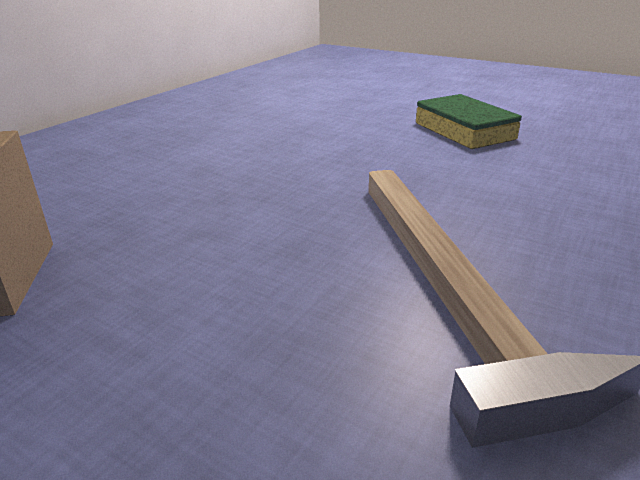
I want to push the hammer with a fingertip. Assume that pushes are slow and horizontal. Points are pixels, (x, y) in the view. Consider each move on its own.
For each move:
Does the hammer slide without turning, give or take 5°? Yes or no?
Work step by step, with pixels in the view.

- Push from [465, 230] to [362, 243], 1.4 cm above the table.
Center of mass: [518, 365]
Looking along the push, its line passes 12.1 cm right of the center of mass.
Pushing on the right turns it counterclockwise.
Answer: No

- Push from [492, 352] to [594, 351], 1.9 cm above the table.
Center of mass: [518, 365]
The line of the push goes through the center of mass.
That leaves almost no lever to turn it.
Answer: Yes

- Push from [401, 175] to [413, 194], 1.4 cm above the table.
Center of mass: [518, 365]
The line of the push goes through the center of mass.
That leaves almost no lever to turn it.
Answer: Yes
